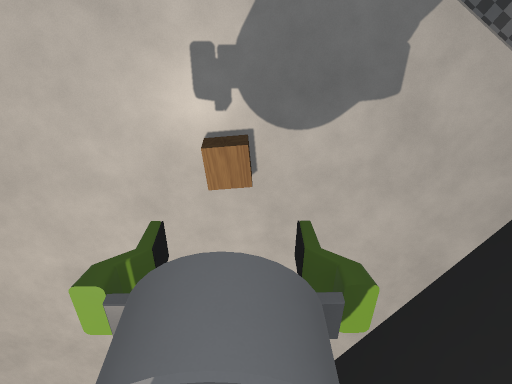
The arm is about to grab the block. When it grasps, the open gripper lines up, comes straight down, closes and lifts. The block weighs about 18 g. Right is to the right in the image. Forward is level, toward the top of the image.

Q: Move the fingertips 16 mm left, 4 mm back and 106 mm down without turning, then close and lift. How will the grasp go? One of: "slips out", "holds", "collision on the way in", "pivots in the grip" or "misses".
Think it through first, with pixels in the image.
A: Open fingertips: [173, 156] and [260, 156]
Their height above the table: 24 mm
Way in: clear.
Between the pads: nothing. They close 3 mm short of it.
Answer: misses
